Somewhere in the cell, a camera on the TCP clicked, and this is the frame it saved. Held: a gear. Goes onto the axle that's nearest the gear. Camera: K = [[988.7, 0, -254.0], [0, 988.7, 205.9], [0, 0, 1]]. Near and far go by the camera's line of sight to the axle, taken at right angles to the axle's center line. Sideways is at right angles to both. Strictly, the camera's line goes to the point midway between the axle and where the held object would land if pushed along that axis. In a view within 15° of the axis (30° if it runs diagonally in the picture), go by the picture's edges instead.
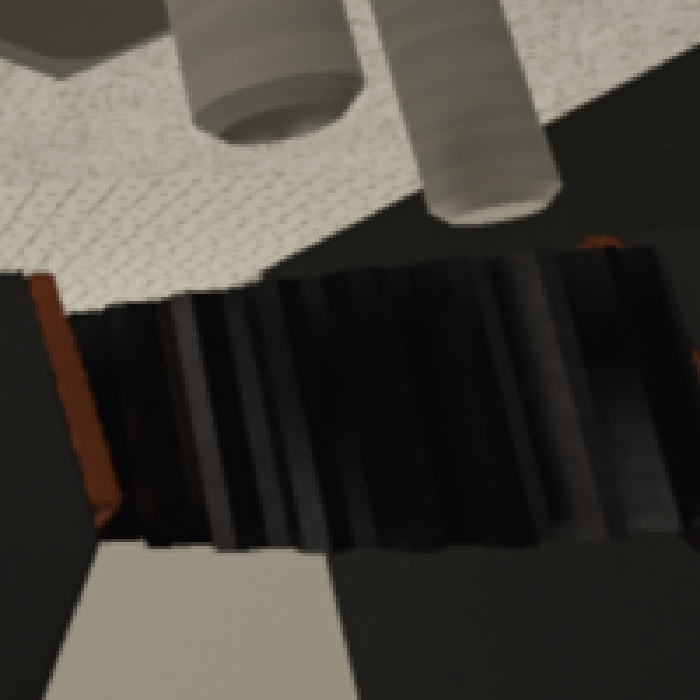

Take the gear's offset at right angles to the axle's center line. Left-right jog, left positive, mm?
-1 mm
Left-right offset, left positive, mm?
1 mm
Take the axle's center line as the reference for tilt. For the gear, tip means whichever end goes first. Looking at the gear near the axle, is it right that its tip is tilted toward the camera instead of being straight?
Yes
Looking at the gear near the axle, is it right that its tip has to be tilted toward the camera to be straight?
No
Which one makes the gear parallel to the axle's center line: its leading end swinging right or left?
left
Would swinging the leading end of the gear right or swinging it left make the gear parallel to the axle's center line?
left
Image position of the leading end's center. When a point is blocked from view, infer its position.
(304, 297)
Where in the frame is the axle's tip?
(281, 124)
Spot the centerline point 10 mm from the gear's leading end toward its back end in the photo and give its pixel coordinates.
(335, 448)
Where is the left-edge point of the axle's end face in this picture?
(220, 138)
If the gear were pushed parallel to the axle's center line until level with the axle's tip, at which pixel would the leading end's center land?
(262, 124)
